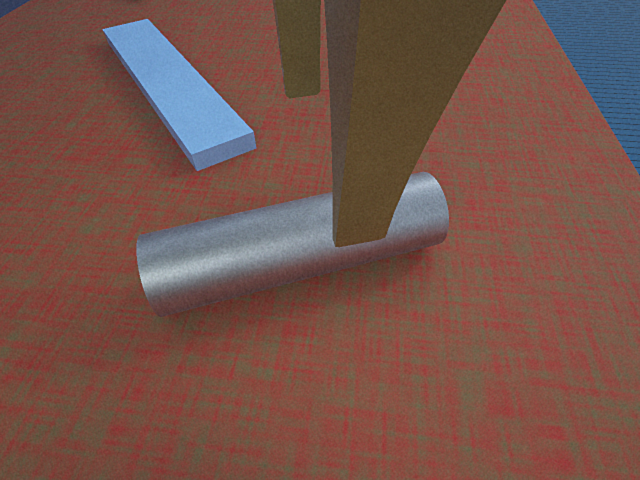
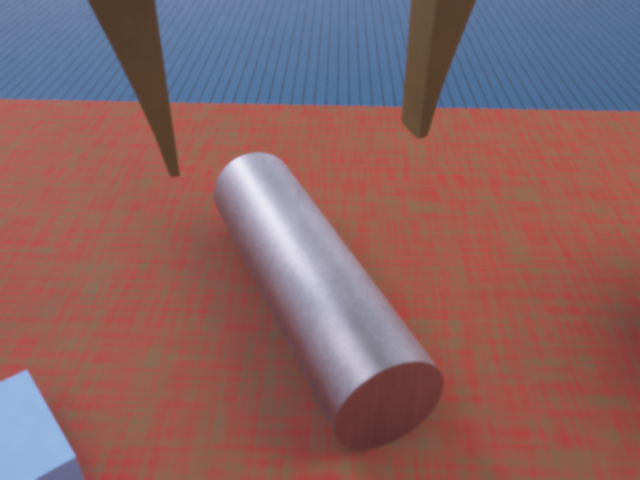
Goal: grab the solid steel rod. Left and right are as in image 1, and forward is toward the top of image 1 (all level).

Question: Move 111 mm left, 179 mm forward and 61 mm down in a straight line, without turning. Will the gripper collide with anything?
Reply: Yes
